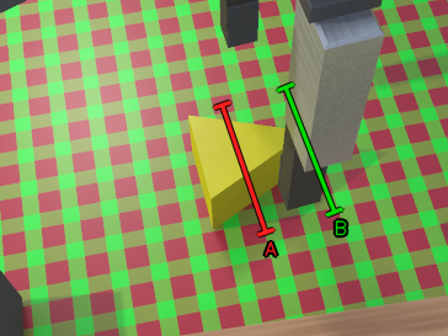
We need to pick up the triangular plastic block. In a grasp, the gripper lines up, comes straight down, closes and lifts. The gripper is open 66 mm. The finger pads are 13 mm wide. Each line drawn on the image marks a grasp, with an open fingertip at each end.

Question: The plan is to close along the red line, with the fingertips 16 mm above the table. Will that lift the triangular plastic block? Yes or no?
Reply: Yes
